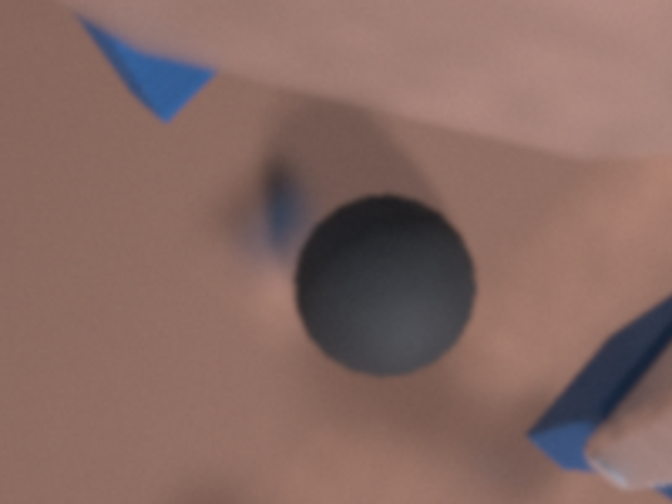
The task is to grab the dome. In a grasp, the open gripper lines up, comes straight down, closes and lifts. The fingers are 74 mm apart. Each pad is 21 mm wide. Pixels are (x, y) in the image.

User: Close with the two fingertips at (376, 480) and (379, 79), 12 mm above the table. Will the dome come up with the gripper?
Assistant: No.
